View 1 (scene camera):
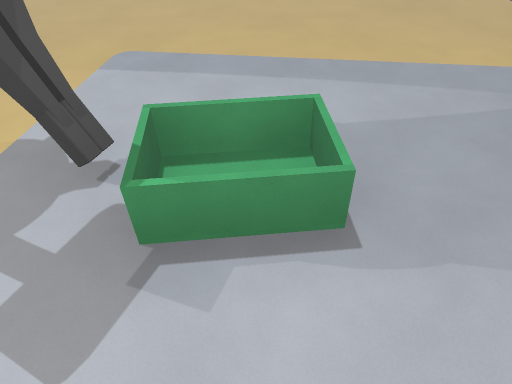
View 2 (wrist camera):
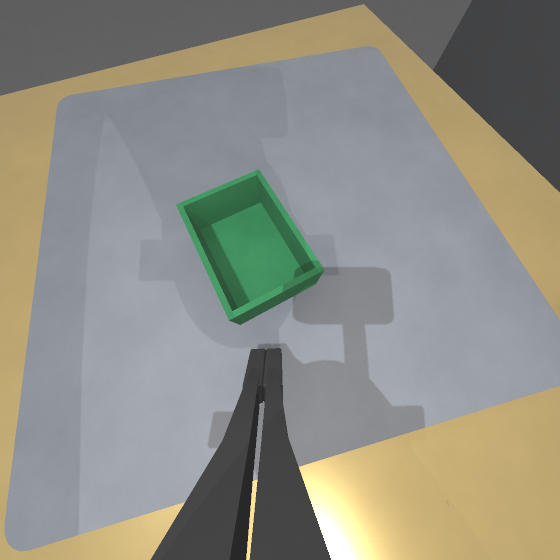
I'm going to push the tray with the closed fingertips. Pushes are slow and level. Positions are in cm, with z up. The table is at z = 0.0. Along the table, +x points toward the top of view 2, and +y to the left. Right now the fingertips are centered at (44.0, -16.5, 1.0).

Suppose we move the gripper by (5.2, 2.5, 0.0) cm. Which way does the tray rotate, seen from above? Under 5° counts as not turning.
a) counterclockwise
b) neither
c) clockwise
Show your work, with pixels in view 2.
The push goes from (266, 356) to (234, 281).
In view 2, it goes mostly up.
The center of mass is at (250, 249).
The push's line passes left of the center of mass.
Pushing up, left of the center of mass, turns it clockwise.
Answer: c

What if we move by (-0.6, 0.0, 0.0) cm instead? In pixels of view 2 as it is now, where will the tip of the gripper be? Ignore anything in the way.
(266, 366)

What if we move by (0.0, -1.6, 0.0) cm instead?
(291, 356)

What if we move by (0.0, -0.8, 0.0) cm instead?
(277, 356)

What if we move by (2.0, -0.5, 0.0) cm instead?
(274, 324)
